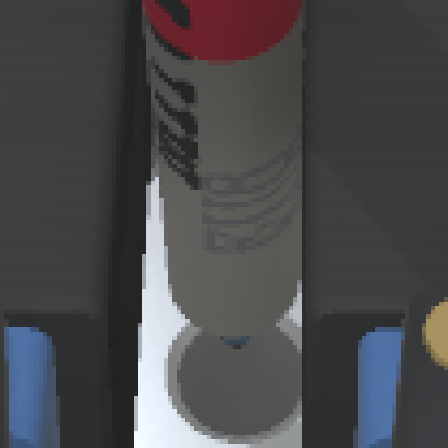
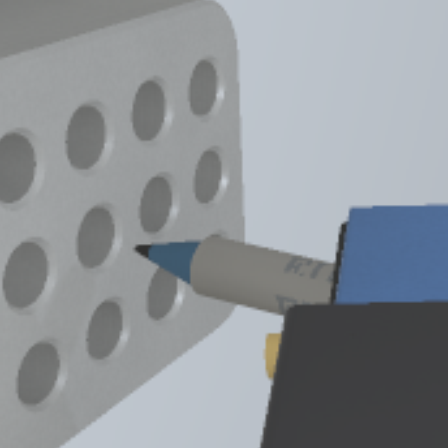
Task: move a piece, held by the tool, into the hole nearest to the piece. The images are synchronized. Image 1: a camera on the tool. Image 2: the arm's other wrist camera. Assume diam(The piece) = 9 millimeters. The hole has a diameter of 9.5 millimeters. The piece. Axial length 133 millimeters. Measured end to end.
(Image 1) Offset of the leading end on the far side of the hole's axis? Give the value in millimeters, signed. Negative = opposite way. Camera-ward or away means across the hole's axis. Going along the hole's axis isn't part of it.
-0.7

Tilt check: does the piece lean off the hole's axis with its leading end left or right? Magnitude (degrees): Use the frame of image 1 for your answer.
left, 1°

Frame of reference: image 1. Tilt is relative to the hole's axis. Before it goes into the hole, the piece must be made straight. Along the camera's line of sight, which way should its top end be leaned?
Away from the camera

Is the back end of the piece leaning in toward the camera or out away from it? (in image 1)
toward
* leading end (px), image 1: [237, 343]
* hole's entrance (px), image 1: [241, 371]
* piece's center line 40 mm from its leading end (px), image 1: [226, 93]
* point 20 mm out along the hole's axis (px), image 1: [232, 257]
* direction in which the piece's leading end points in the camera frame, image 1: [-0.02, 0.48, 0.88]
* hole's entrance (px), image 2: [100, 238]
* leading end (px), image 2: [136, 248]
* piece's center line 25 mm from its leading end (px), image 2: [283, 283]
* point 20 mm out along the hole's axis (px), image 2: [215, 261]
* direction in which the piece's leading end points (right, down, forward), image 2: [-0.93, -0.22, 0.30]
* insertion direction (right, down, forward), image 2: [-0.94, -0.19, 0.29]
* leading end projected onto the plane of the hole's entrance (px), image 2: [97, 240]
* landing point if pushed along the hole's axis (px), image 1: [240, 380]
